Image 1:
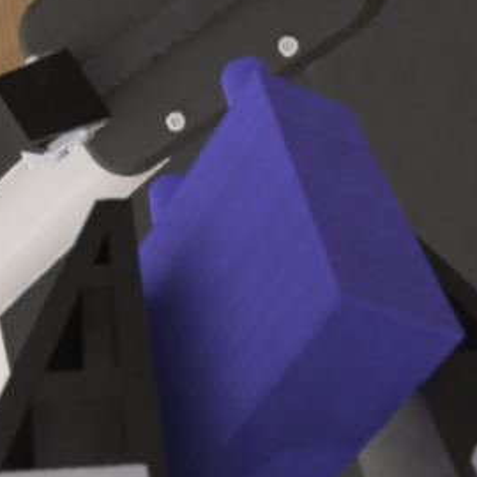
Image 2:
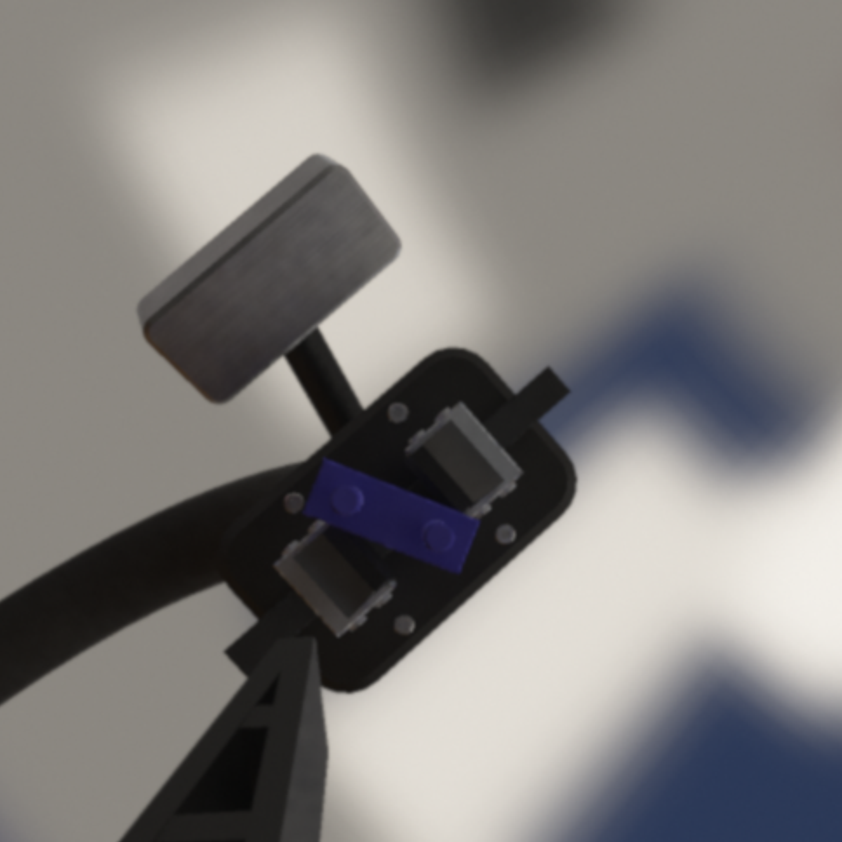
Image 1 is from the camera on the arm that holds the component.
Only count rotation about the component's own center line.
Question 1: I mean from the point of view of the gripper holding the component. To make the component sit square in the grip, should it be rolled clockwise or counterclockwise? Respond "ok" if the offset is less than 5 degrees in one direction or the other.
counterclockwise
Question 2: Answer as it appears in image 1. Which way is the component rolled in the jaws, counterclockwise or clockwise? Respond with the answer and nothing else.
clockwise
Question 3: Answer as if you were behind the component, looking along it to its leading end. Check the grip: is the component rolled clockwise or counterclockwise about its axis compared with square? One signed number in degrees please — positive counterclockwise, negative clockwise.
-27
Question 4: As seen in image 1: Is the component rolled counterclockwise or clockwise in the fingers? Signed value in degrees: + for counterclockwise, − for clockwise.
-27
